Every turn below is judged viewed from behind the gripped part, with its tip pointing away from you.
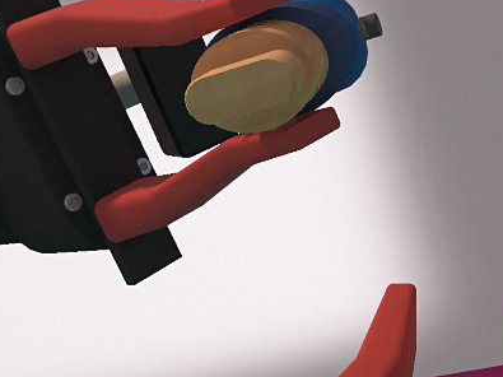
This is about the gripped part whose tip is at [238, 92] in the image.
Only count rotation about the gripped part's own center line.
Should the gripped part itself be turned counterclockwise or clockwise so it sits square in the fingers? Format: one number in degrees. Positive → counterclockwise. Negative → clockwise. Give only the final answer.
-4
